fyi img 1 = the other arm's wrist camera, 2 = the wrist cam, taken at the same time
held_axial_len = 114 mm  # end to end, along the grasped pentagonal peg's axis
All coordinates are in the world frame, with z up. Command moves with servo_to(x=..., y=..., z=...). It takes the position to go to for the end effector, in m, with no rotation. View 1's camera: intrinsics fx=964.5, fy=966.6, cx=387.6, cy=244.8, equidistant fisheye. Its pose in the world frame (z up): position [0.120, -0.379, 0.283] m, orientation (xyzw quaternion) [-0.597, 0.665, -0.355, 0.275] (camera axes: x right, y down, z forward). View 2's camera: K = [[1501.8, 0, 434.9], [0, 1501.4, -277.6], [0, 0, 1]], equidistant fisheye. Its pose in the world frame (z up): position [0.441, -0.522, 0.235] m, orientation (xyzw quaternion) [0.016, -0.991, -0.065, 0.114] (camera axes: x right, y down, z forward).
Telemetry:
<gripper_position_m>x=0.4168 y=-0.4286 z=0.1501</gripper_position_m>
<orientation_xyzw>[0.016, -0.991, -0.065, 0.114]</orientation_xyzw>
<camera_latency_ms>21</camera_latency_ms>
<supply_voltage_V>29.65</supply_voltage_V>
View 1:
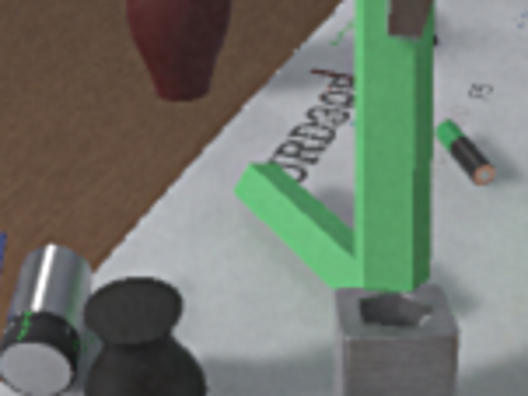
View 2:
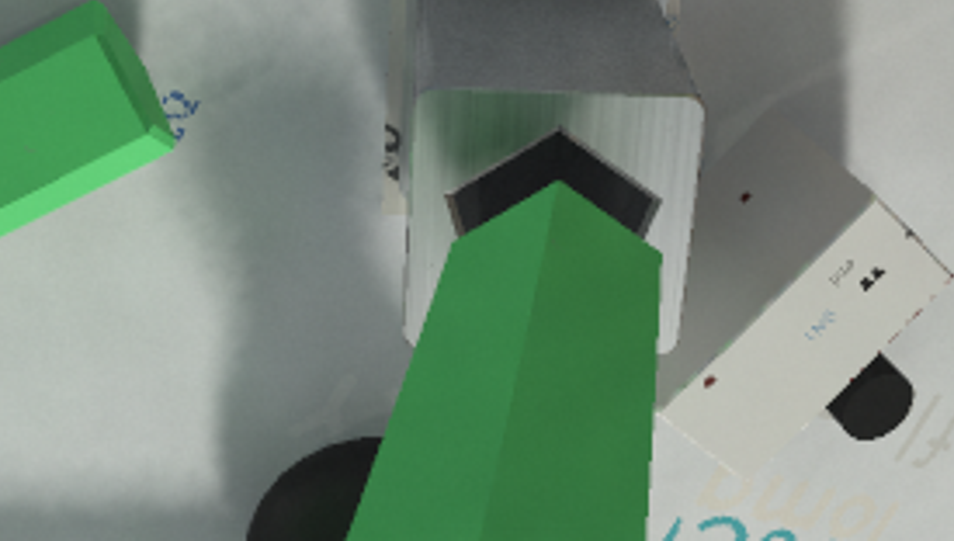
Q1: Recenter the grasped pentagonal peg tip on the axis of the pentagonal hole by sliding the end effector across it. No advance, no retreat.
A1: servo_to(x=0.4169, y=-0.4301, z=0.1501)
